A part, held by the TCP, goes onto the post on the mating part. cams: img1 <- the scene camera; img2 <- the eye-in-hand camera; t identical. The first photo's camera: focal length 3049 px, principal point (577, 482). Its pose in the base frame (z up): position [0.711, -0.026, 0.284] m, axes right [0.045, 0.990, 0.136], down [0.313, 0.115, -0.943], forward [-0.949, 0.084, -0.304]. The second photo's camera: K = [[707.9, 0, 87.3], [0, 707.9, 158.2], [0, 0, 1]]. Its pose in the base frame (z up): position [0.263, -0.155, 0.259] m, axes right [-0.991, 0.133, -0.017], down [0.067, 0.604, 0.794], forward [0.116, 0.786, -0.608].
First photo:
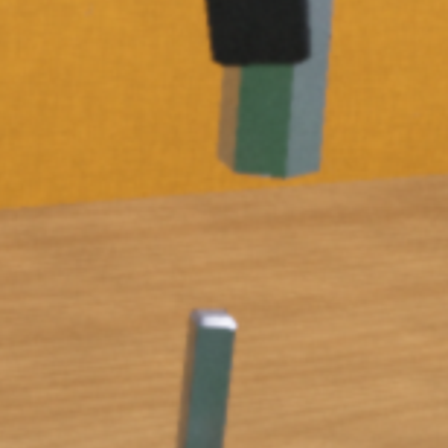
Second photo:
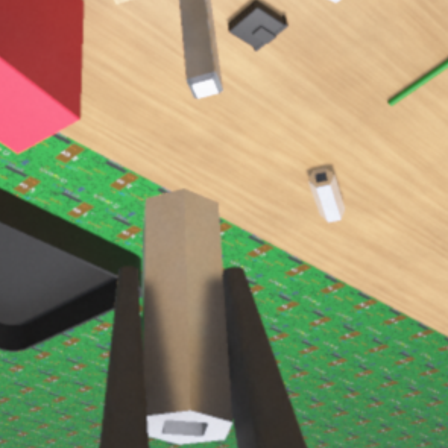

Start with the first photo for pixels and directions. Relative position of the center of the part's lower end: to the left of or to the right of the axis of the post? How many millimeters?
5.9 mm right
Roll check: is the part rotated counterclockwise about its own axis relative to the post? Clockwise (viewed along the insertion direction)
No
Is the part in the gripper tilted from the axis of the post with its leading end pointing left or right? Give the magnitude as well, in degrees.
2° right
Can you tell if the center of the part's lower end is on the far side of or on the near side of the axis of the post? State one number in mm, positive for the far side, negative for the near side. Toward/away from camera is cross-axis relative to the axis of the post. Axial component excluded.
-7.2
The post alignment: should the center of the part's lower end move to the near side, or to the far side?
Far side
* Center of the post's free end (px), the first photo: (213, 313)
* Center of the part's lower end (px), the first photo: (268, 166)
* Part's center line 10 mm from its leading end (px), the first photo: (272, 100)
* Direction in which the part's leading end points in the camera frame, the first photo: [-0.11, 0.93, 0.35]
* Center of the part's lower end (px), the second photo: (179, 211)
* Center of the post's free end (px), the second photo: (205, 89)
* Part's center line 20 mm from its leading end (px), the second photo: (181, 305)
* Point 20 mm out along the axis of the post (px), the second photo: (214, 166)
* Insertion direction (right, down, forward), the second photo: [0.02, -0.79, 0.61]
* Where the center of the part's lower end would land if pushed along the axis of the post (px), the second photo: (172, 110)
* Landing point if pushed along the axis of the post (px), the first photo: (250, 330)
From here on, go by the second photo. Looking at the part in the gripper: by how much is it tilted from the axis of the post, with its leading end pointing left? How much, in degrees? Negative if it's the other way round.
-2
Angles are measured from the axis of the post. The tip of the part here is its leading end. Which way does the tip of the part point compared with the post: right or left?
Right
